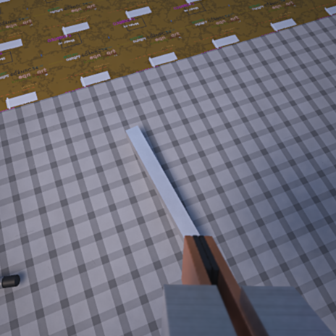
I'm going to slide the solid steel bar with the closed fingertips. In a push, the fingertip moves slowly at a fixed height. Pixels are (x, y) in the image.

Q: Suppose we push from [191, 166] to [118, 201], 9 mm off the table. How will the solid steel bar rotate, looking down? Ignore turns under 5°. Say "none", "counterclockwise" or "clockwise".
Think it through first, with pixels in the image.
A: In the image, it goes mostly left.
The center of mass is at [165, 192].
The push's line passes above the center of mass.
Pushing left, above the center of mass, turns it counterclockwise.
Answer: counterclockwise
